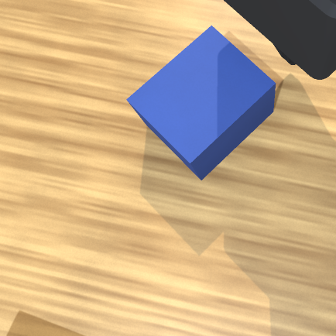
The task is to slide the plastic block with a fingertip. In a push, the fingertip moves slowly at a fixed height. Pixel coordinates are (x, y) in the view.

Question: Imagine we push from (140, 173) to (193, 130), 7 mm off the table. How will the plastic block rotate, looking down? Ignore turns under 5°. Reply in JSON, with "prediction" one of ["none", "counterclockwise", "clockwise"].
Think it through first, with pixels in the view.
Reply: In the view, it goes mostly right.
The center of mass is at (206, 106). Projected to the push's height, it's at (209, 114).
The push's line passes through the center of mass.
Pushing right, through the center of mass, slides it with almost no turn.
Answer: {"prediction": "none"}
